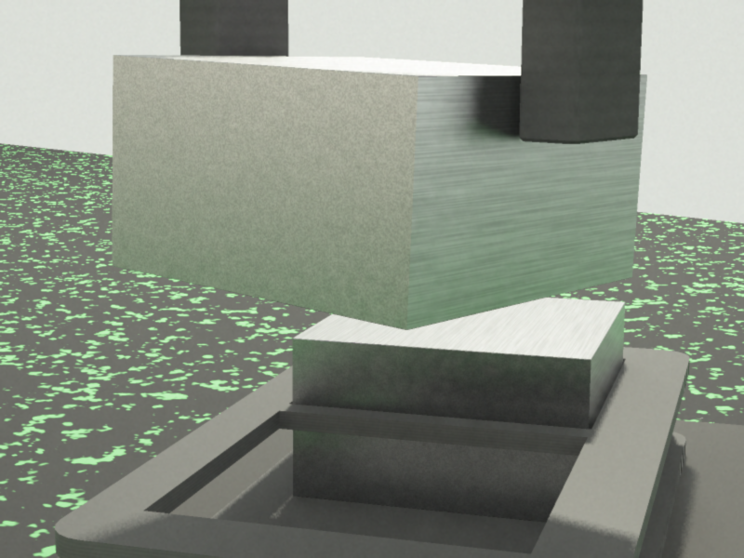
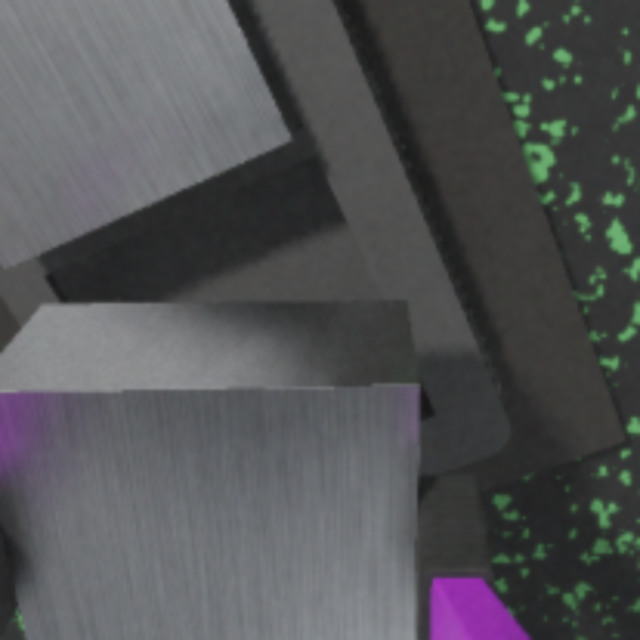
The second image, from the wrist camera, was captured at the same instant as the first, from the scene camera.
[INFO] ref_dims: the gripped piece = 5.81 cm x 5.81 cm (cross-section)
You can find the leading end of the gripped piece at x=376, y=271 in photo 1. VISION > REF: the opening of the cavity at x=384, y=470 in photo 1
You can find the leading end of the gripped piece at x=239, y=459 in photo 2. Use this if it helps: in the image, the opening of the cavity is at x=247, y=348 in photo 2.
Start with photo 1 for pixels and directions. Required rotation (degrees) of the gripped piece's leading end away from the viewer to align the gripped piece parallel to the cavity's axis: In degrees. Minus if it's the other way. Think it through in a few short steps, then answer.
If it were straight, the gripped piece would be seen about 80° from end-on
It's seen about 80° from end-on
Its back end leans 80 - 80 = 0°
So: 0
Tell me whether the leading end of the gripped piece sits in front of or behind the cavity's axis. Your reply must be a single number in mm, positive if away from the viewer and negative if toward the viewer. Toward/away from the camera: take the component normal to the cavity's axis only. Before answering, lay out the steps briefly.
Photo 1: leading end at x=376, y=271, cavity at x=384, y=470
Photo 2: leading end at x=239, y=459, cavity at x=247, y=348
Let g be the gap along the axis, d the offset away from photo 1's camera, and s the offset to the right in photo 1
s ≈ -1.5 mm
In photo 1 it looks 30.9 mm out along the axis: 0.95 g + 0.31 d = 30.9
In photo 2 it looks 4.7 mm across the axis (right is positive): -0.86 d + 0.5 s = 4.7
Solving: g = 34.6 mm, d = -6.3 mm
So: -6.3
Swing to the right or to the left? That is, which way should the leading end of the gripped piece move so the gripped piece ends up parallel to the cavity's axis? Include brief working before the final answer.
Leading end at x=376, y=271
30 mm back along its center line: x=384, y=79
If it were straight, that would be at x=378, y=79
The difference has a component of 6.6 px to the right
At about 6.53 px/mm, that's 6.6 / 6.53 = 1.0 mm
Its back end leans asin(1.0 / 30) = 2° that way, so its leading end points to the left
So: right
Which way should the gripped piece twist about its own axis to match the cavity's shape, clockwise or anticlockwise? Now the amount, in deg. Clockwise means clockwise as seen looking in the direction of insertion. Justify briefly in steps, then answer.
Across its leading end, its midline runs from x=245, y=247 to x=532, y=301
Matched to the cavity, that would run from x=205, y=256 to x=560, y=288
So it's rolled about 23° clockwise
So: 23° anticlockwise
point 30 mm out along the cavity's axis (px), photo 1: x=386, y=293
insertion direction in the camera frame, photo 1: [-0.01, 0.98, 0.17]
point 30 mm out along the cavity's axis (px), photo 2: x=224, y=417
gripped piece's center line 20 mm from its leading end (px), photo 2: x=225, y=523
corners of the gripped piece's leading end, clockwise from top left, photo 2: x=42, y=304, x=407, y=299, x=404, y=589, x=95, y=596
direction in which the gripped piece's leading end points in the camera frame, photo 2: [-0.03, -0.46, 0.89]
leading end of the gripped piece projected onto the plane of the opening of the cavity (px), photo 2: x=263, y=374
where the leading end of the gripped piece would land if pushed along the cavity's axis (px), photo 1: x=375, y=482
